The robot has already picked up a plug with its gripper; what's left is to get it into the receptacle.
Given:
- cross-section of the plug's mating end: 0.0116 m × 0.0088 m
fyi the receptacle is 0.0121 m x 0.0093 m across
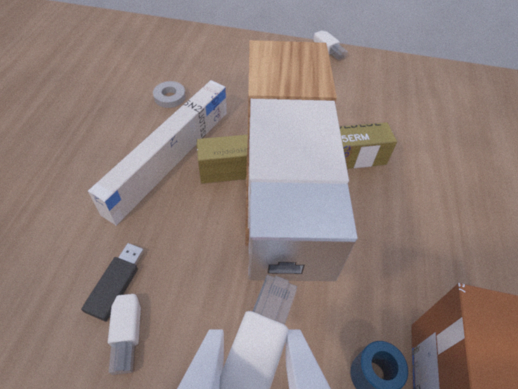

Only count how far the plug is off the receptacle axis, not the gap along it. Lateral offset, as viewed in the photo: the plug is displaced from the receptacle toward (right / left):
Left
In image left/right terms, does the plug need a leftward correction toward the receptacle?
No
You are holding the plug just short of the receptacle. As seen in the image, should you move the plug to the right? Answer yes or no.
Yes
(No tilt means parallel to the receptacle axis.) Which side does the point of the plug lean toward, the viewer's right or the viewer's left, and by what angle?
The viewer's right, 22°
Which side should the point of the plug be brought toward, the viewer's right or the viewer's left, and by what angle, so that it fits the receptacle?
The viewer's left, 22°
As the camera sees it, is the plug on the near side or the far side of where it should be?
the far side
